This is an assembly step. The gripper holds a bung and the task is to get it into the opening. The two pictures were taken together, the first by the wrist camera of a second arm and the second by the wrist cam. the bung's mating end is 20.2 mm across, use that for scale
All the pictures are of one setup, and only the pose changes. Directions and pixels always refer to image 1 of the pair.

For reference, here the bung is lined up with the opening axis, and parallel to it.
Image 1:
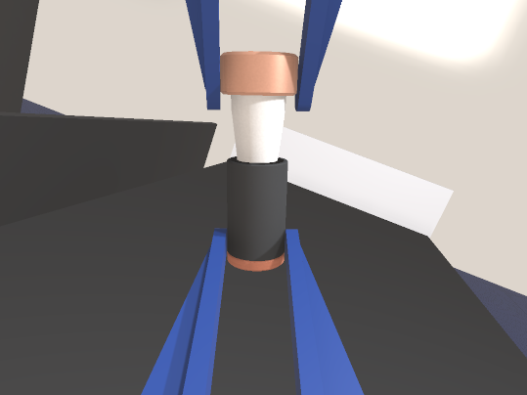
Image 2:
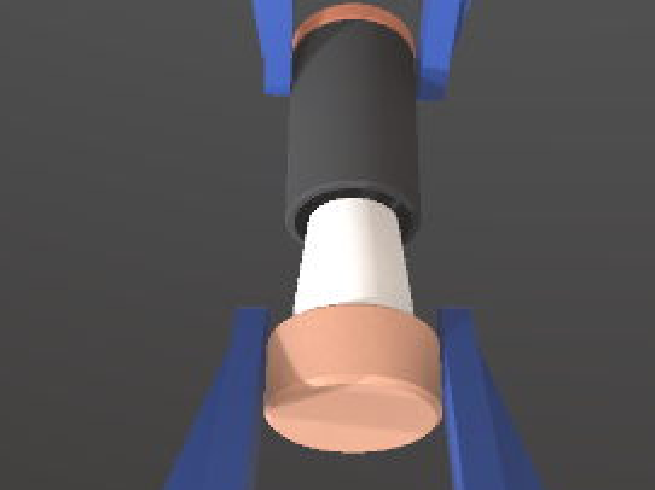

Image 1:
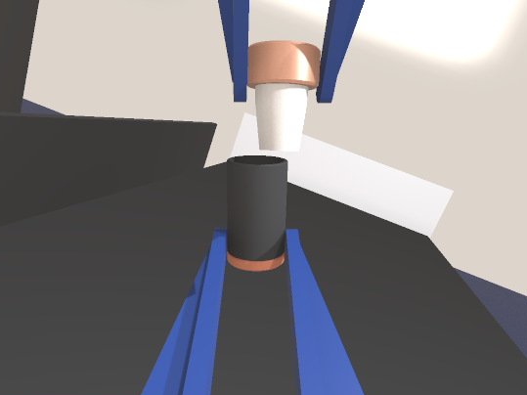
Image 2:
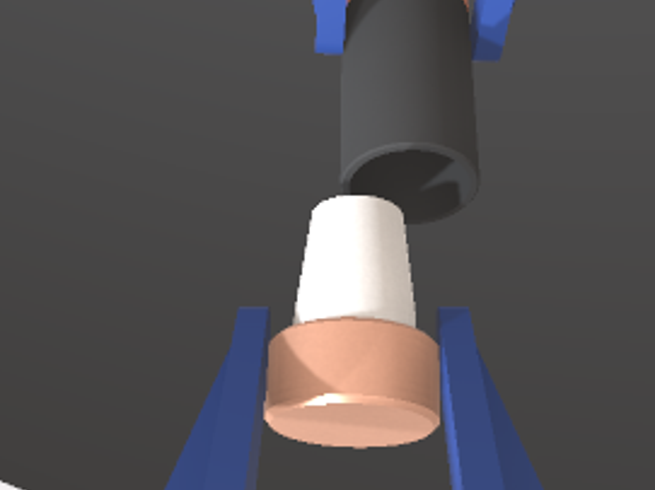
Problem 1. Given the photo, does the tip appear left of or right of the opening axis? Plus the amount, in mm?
right, 8.4 mm

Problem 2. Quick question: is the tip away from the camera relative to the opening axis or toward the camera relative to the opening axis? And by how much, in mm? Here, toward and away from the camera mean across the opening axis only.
away, 5.2 mm

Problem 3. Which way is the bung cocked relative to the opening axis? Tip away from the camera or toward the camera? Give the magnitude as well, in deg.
toward, 7.0°
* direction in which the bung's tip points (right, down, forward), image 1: [-0.03, 0.98, 0.22]
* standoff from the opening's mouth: 3.1 mm

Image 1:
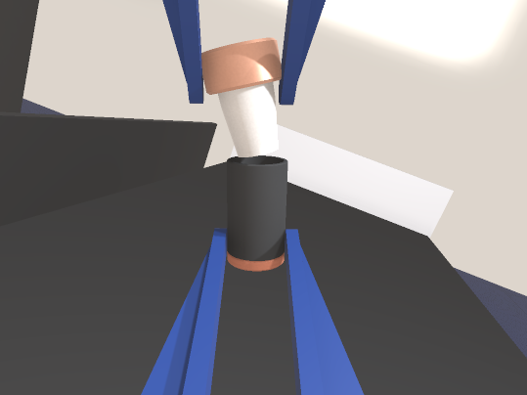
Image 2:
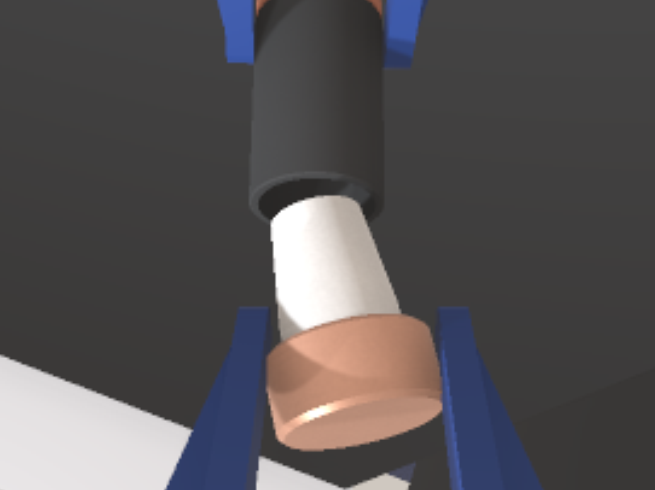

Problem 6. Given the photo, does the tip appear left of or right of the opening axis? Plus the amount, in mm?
right, 0.2 mm

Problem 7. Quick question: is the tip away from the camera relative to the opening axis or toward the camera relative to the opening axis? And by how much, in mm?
toward, 1.8 mm

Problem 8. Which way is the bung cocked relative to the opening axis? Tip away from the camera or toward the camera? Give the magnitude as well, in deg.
away, 0.8°
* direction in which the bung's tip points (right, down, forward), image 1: [0.20, 0.92, 0.34]
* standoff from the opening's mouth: 3.2 mm

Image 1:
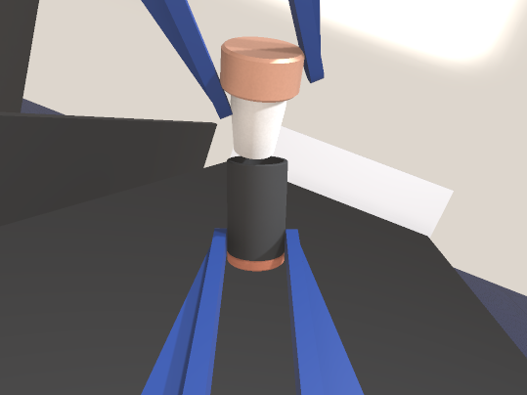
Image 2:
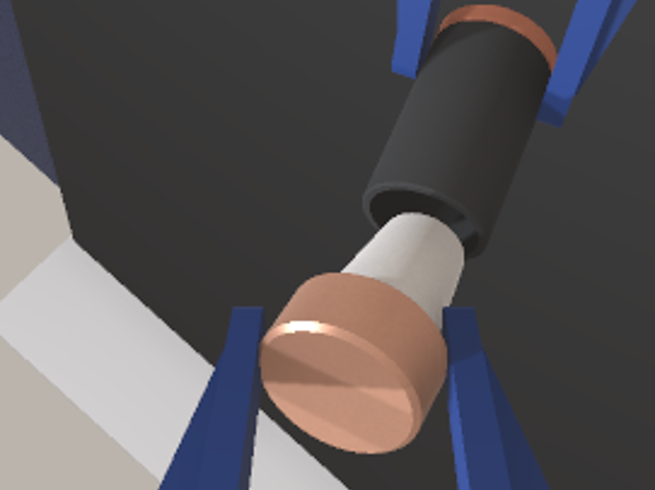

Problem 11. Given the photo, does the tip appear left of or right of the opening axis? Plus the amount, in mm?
left, 1.5 mm

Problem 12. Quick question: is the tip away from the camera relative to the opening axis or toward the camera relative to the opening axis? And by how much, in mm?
away, 1.7 mm

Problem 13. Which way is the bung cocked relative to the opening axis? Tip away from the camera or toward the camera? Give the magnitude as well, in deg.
away, 18.9°
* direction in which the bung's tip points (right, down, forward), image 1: [-0.09, 0.78, 0.62]
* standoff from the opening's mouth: 3.7 mm

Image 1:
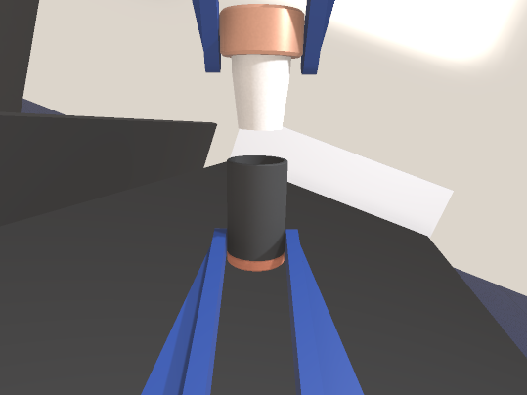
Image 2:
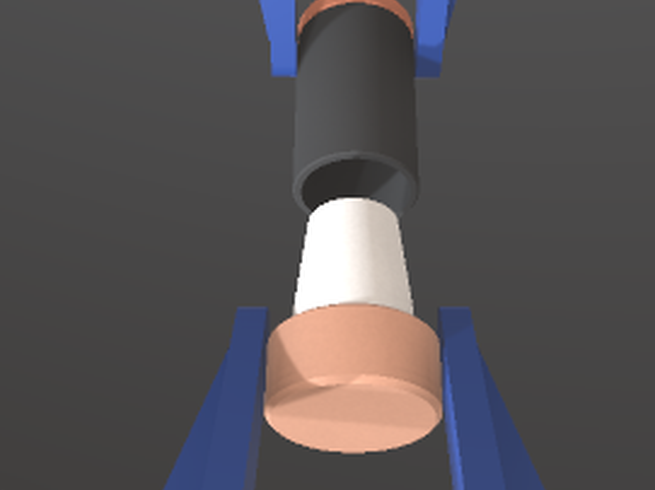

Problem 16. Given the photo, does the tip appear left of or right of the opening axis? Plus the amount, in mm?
right, 0.7 mm

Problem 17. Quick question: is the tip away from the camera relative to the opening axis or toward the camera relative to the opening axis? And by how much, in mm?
toward, 7.7 mm

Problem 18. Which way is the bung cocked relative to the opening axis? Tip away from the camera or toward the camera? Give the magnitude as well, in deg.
0.0°
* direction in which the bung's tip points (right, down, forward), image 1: [-0.02, 0.94, 0.33]
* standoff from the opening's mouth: 12.7 mm
